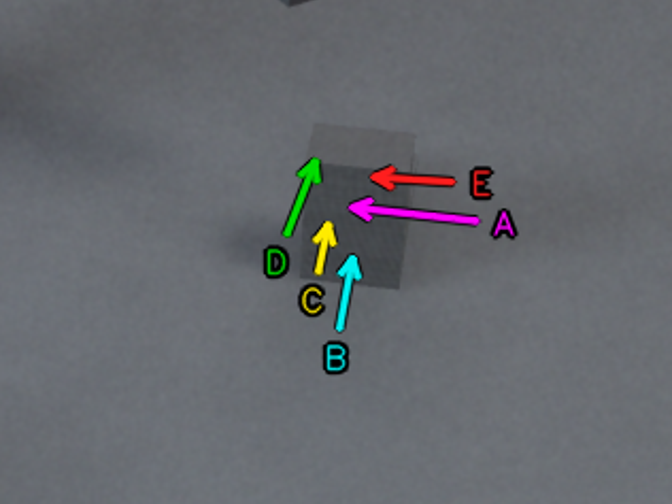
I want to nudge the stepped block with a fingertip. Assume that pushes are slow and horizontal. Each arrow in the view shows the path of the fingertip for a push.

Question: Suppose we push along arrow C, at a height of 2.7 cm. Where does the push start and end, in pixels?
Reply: From (318, 271) to (328, 225)

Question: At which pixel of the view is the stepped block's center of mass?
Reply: (359, 203)

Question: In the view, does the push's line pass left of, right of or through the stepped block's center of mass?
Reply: Left of it

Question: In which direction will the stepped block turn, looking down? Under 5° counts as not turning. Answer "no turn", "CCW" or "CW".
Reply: CW
